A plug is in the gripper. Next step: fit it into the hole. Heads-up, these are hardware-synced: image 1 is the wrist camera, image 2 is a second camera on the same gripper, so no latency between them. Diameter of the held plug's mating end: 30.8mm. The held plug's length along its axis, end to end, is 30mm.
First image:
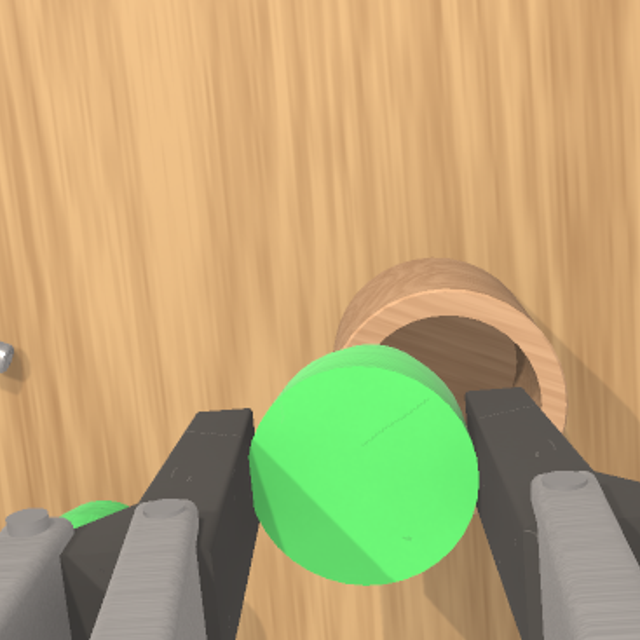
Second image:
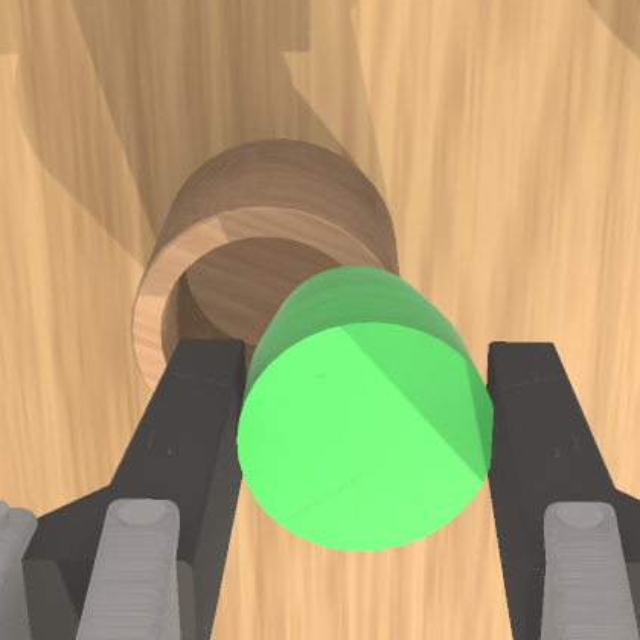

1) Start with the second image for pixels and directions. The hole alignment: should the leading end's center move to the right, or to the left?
left

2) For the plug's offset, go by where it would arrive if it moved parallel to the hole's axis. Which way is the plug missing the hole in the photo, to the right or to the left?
It's missing it to the right.

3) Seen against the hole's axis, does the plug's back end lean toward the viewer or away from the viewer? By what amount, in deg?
0 degrees

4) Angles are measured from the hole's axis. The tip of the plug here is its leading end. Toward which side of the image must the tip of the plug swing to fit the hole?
Right

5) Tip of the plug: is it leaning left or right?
Left.
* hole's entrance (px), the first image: [446, 406]
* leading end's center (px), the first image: [371, 414]
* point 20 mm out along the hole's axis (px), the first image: [456, 445]
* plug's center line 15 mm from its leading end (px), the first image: [367, 443]
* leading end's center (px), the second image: [354, 342]
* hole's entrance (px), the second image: [268, 337]
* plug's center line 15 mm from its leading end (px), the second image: [360, 388]
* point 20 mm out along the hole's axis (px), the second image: [259, 399]
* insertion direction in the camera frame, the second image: [-0.04, -0.39, 0.92]
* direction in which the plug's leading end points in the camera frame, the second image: [-0.09, -0.39, 0.92]
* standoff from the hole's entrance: 1.7 mm
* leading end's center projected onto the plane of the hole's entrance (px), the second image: [354, 338]
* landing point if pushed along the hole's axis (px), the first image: [371, 411]

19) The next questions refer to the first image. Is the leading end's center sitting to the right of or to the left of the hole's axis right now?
left

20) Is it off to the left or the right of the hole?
left
